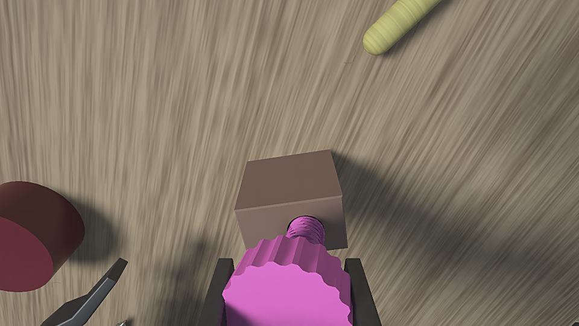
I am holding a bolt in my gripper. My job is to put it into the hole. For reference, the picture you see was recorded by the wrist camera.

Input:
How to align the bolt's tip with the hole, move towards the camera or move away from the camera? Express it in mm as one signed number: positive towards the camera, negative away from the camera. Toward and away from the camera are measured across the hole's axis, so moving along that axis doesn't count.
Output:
-0.8
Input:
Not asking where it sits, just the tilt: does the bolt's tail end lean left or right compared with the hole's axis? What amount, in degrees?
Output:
10° left
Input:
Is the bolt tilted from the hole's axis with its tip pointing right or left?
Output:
Right
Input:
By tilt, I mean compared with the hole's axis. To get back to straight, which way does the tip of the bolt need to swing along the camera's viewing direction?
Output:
Toward the camera
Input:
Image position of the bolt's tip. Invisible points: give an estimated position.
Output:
(306, 231)
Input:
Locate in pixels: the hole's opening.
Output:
(305, 230)
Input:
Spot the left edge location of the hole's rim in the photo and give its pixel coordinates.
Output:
(287, 231)
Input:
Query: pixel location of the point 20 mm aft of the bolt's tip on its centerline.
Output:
(299, 260)
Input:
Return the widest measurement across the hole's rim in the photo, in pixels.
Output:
37
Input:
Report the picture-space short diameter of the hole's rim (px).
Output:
29
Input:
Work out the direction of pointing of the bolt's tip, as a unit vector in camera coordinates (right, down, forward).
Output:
[0.19, -0.32, 0.93]
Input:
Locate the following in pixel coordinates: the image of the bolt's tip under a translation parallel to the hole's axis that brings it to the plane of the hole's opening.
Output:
(306, 229)
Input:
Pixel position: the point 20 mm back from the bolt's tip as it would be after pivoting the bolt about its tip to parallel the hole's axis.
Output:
(309, 267)
